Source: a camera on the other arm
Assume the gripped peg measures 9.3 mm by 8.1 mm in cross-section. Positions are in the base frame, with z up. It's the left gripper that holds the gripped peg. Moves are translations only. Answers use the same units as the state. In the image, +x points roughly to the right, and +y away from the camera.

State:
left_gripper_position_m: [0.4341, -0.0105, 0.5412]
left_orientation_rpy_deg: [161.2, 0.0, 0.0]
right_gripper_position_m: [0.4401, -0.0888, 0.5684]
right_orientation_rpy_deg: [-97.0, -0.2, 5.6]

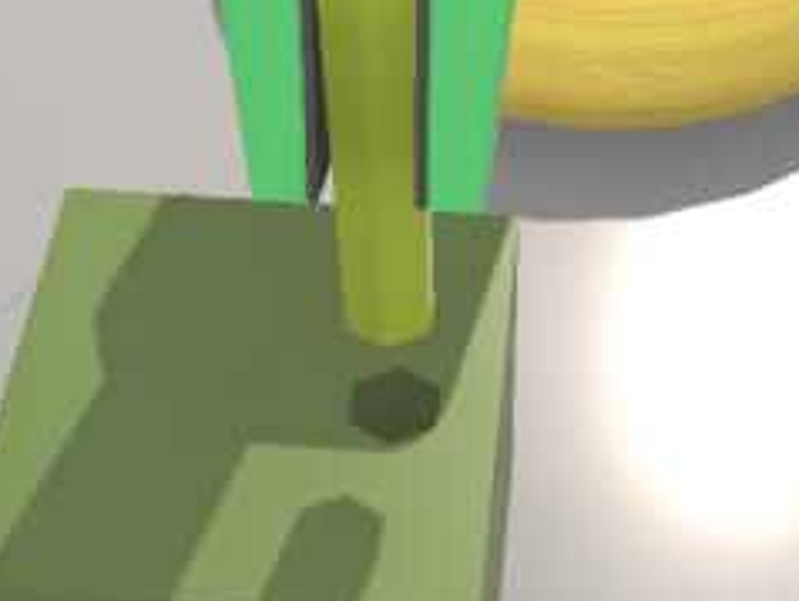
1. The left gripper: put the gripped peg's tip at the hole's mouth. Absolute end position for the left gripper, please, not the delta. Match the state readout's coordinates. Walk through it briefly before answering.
Now at [0.4341, -0.0105, 0.5412]
Move by [-0.0001, -0.0001, -0.0134]
x: 0.4341 - 0.0001 = 0.4340
y: -0.0105 - 0.0001 = -0.0106
z: 0.5412 - 0.0134 = 0.5278
Answer: [0.4340, -0.0106, 0.5278]
